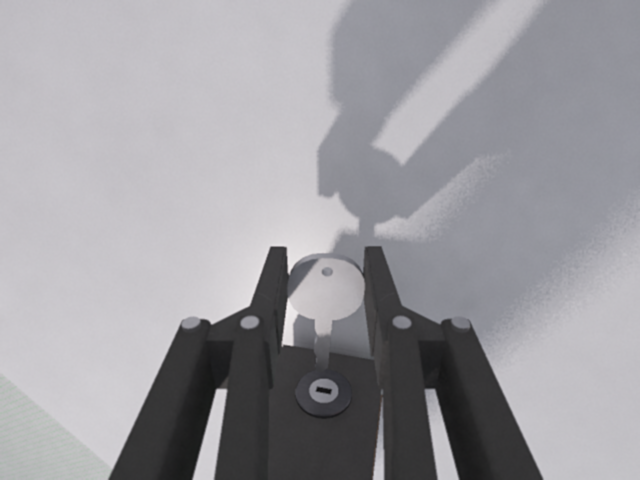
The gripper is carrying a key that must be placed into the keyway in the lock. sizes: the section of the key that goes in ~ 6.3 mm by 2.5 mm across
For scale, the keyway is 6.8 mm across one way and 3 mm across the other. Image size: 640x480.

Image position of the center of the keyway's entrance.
[323, 390]
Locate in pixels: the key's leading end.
[319, 369]
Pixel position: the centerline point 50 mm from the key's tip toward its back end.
[327, 268]
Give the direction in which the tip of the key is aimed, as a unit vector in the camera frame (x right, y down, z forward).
[-0.06, 0.86, 0.50]
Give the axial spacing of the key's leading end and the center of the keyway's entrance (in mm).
13 mm
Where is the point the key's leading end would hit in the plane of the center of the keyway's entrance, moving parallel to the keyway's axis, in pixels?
[319, 390]
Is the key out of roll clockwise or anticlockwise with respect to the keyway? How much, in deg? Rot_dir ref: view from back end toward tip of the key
Anticlockwise, 12°
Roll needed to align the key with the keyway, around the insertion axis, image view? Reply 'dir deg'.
cw 12
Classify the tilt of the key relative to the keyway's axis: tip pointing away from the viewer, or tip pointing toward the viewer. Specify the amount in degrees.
0°
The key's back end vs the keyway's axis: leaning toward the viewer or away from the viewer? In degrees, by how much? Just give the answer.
0°
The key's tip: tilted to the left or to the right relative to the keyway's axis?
Left
